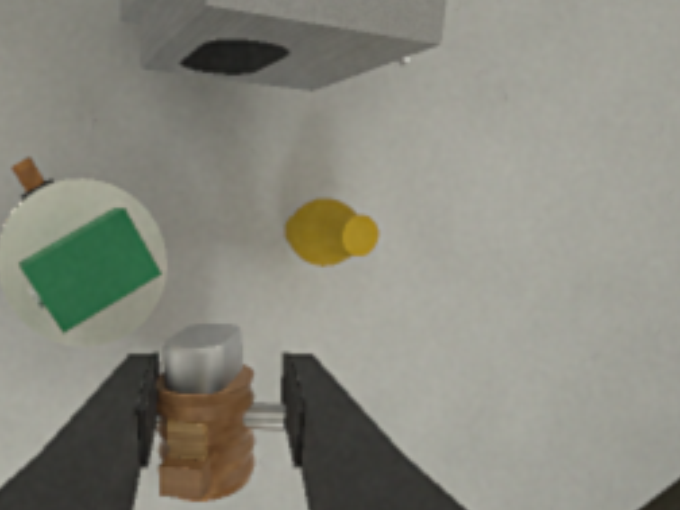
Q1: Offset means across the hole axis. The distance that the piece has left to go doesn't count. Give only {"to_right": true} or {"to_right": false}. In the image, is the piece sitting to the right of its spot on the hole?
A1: {"to_right": false}
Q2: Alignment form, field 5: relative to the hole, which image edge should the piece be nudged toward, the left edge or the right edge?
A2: Right edge
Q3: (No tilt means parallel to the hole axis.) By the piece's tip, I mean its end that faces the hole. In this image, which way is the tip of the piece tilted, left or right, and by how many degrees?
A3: Left, 5 degrees
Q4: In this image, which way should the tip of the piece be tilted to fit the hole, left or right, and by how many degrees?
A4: Right, 5 degrees
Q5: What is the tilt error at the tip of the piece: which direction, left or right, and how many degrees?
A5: Left, 5°
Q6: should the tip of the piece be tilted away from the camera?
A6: yes
